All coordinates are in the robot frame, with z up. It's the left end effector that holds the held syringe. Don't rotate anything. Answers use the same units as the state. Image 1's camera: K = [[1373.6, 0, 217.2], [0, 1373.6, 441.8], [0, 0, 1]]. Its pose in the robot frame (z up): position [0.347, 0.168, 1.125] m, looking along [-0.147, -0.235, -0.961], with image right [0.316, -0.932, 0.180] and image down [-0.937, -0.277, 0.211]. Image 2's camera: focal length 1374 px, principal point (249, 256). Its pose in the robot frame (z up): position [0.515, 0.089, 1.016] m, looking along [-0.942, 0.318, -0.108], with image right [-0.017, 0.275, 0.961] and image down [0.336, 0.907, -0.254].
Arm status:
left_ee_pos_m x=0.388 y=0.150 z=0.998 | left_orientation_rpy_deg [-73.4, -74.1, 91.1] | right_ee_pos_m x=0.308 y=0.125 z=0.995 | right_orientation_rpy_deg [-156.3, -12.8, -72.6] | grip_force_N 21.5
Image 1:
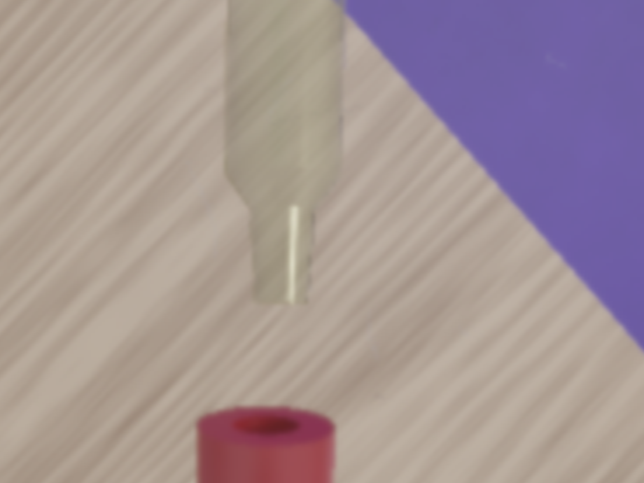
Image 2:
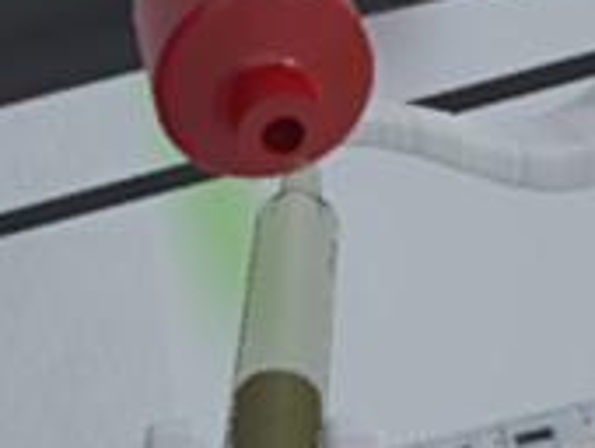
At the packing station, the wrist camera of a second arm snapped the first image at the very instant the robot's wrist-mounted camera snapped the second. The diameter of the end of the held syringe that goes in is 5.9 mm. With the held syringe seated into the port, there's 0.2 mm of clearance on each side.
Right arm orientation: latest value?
[-156.3, -12.8, -72.6]
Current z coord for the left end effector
0.998 m
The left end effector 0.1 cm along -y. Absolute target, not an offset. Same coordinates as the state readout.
x=0.388 y=0.149 z=0.998
